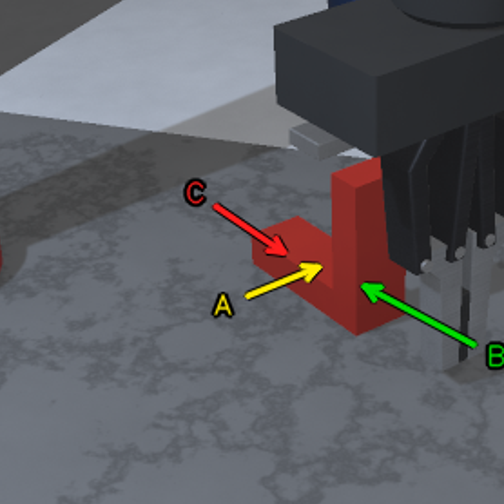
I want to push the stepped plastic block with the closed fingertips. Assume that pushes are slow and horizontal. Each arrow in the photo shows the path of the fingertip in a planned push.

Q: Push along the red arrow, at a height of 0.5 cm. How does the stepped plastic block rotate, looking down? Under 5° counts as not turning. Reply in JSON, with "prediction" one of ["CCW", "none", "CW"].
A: {"prediction": "none"}
